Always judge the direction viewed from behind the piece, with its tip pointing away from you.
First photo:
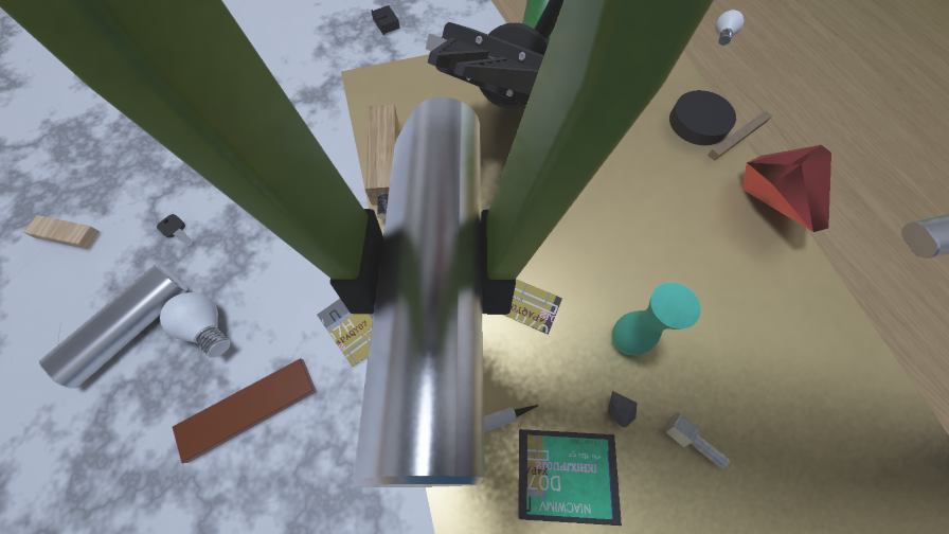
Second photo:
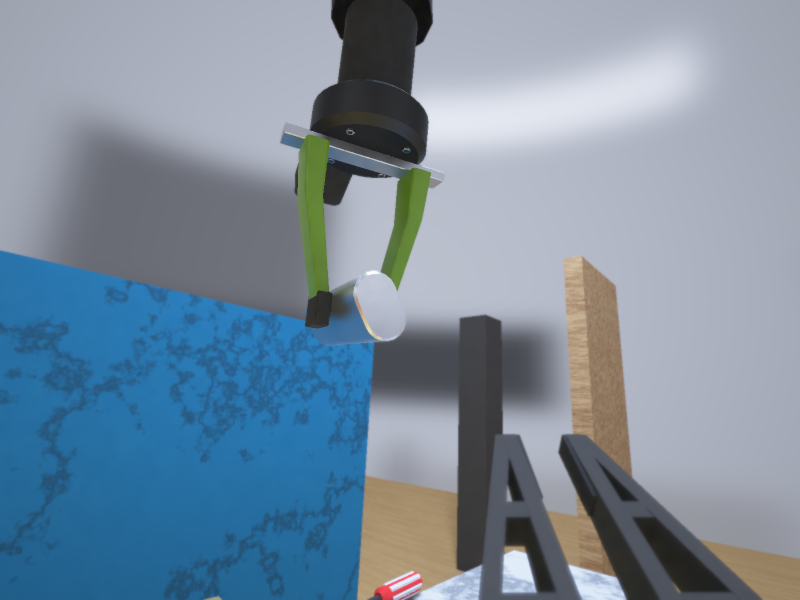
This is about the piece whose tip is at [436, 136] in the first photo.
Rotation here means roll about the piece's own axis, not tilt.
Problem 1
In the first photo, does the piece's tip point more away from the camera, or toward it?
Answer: Away
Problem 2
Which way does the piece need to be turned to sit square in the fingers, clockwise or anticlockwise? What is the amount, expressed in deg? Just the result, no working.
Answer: Anticlockwise, 31°
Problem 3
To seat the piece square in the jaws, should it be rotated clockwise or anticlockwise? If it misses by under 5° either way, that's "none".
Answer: Anticlockwise
